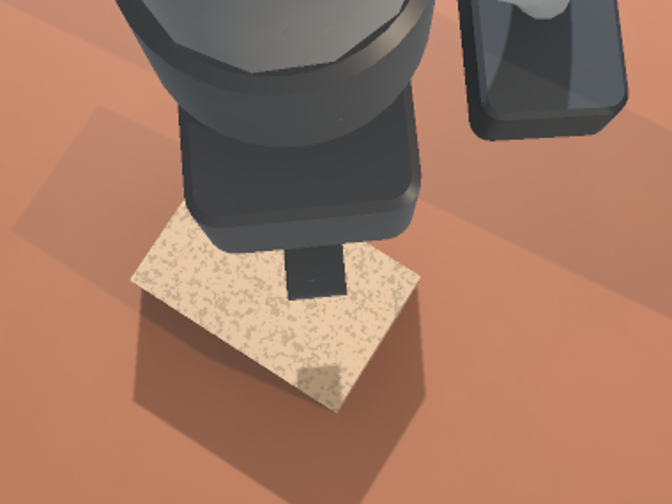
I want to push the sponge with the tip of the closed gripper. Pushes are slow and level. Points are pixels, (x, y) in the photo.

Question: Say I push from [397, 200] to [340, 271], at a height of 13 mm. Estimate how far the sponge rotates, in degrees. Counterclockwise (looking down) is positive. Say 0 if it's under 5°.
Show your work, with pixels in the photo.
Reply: In the photo, it goes mostly down.
The center of mass is at [277, 282].
The push's line passes right of the center of mass.
Pushing down, right of the center of mass, turns it clockwise.
Answer: -15
